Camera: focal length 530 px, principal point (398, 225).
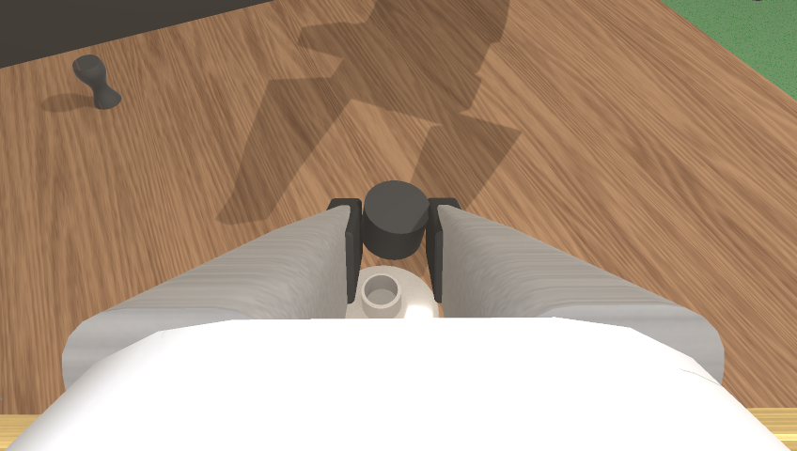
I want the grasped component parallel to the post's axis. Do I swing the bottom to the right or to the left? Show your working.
Bottom at (391, 233)
10 mm back along its center line: (395, 216)
If it were straight, that would be at (391, 216)
The difference has a component of 4.2 px to the right
At about 3.08 px/mm, that's 4.2 / 3.08 = 1.4 mm
Its top leans asin(1.4 / 10) = 8° that way, so its bottom points to the left
Answer: right

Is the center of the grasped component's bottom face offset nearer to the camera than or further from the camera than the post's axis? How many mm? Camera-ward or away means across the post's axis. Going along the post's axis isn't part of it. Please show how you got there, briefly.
Bottom at (391, 233), post at (381, 289)
Gap along the axis ≈ 33.3 mm
Pushed straight on, it lands at (391, 282)
Its miss has a component of 6.7 px further from the camera
Scale that way ≈ 2.26 px/mm
Offset = 6.7 / 2.26 = 3.0 mm
Answer: further, 3.0 mm

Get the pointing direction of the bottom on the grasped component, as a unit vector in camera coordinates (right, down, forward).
[-0.14, 0.57, 0.81]

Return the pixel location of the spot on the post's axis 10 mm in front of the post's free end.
(380, 276)
